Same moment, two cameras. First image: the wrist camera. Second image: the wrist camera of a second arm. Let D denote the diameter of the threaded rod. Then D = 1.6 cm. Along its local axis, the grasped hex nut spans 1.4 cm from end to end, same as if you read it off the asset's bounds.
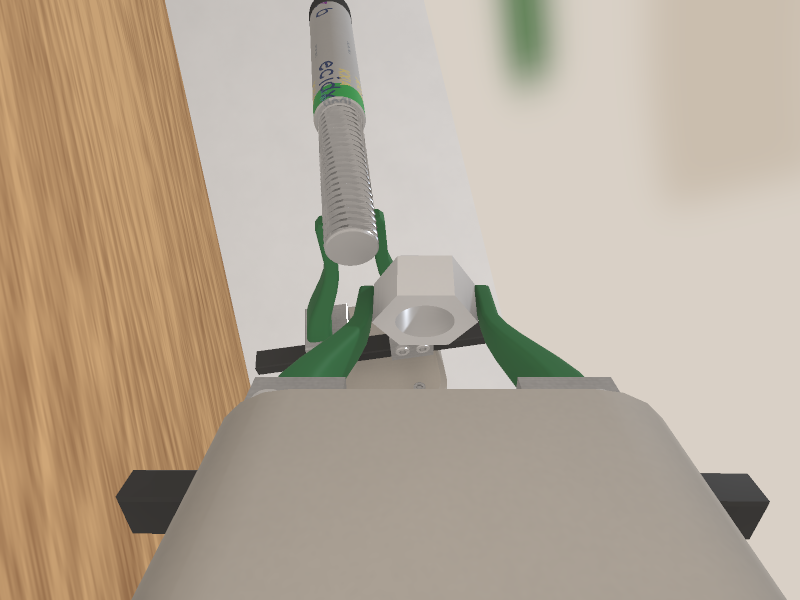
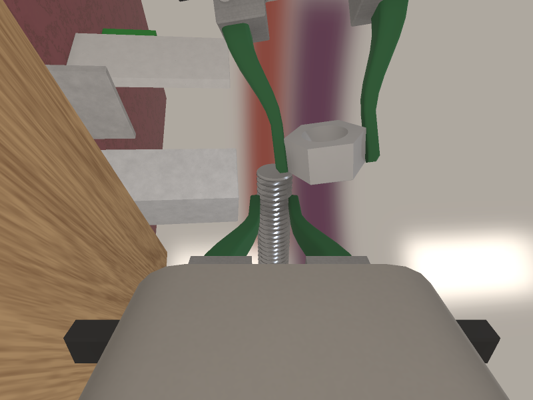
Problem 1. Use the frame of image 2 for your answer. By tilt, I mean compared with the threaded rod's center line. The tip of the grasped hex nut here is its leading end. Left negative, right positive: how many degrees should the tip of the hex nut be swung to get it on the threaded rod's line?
-8°
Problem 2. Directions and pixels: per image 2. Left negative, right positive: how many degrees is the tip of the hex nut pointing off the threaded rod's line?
8°
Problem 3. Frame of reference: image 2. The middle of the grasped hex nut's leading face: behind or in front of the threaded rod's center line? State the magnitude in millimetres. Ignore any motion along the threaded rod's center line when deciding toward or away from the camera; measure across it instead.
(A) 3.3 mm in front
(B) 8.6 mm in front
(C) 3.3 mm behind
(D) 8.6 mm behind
B
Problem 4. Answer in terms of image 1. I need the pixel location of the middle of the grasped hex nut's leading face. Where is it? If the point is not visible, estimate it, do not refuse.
(423, 283)
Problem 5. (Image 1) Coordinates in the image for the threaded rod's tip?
(352, 249)
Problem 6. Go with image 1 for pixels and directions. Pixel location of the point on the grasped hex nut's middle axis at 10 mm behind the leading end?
(424, 311)
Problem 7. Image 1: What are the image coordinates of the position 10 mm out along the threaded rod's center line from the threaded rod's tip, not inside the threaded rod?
(354, 277)
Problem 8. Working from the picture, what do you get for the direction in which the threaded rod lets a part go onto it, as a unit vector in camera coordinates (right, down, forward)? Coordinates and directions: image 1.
[-0.13, -0.81, 0.57]
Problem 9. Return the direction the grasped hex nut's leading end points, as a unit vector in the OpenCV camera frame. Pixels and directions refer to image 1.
[0.01, -0.82, 0.57]
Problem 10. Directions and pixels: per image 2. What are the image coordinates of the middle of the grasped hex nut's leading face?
(326, 167)
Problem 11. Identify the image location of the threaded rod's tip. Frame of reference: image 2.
(274, 170)
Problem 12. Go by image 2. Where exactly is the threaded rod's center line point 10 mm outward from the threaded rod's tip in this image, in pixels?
(274, 148)
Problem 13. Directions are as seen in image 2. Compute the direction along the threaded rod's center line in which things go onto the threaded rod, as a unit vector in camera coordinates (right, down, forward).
[0.00, 0.85, 0.52]
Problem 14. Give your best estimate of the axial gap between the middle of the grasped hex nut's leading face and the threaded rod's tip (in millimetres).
6.9 mm
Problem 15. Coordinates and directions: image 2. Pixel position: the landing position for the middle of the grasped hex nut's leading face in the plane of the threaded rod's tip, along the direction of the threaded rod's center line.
(324, 182)
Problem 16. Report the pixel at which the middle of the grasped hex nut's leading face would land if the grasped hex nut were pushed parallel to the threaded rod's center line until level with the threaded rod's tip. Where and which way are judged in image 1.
(420, 265)
